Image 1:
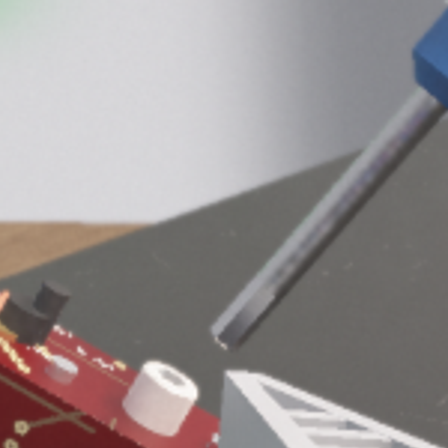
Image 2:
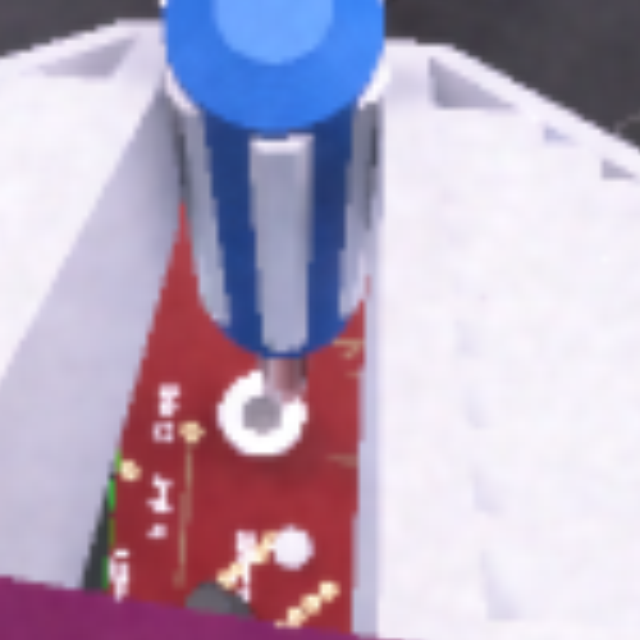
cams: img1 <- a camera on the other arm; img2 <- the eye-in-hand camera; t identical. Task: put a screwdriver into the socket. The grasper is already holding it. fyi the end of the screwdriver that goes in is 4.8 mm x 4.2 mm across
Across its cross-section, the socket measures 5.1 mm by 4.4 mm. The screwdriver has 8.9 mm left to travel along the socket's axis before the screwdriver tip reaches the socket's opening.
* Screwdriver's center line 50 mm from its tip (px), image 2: (281, 274)
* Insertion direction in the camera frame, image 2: [-0.06, 0.24, 0.97]
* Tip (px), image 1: (222, 341)
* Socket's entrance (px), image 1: (172, 378)

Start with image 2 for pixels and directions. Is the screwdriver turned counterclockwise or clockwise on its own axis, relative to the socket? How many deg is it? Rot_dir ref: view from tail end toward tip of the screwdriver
Can't tell exactly from this view: somewhere between 11° clockwise and 21° counterclockwise. A closer look or another angle would help.
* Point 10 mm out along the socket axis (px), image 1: (206, 318)
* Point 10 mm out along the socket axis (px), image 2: (259, 415)
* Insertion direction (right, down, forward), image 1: [-0.46, 0.85, 0.24]

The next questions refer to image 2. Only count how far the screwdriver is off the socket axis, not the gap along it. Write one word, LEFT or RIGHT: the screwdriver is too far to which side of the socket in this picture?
RIGHT

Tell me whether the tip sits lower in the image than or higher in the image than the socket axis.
Higher

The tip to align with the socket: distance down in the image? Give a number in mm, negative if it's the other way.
3.2
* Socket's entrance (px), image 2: (262, 415)
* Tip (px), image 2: (285, 385)

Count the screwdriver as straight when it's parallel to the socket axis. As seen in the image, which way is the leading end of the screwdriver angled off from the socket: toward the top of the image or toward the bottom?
bottom

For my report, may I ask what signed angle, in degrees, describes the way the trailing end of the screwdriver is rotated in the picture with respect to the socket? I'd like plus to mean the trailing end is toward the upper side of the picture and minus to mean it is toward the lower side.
+10°

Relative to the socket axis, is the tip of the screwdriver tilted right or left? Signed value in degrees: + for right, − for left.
0
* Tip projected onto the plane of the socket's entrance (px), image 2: (286, 385)
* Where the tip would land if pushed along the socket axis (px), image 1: (191, 394)
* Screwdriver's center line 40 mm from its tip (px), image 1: (417, 116)
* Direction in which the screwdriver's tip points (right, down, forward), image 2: [-0.06, 0.41, 0.91]
